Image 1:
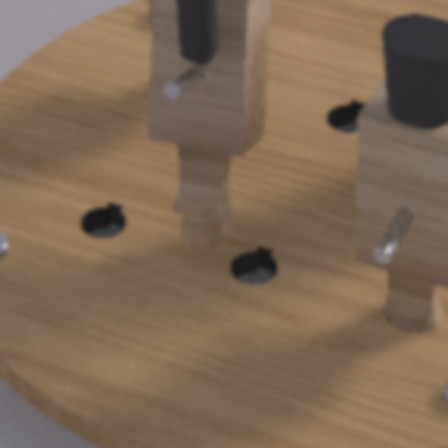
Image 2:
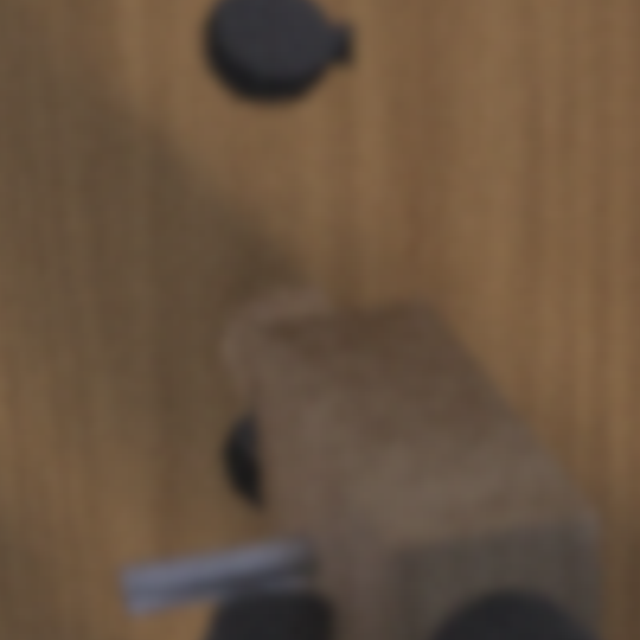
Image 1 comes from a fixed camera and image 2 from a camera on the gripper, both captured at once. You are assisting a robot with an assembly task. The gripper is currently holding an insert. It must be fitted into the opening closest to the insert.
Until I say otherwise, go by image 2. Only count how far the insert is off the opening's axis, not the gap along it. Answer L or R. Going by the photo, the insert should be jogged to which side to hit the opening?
R
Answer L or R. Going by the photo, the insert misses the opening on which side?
L
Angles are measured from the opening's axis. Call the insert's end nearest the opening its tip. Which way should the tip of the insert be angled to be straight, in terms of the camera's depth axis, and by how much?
Toward the camera, 11°
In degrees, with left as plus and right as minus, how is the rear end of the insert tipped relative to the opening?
-18°
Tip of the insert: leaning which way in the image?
Left
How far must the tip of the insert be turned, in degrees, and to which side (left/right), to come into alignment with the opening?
18 degrees, right
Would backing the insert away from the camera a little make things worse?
No
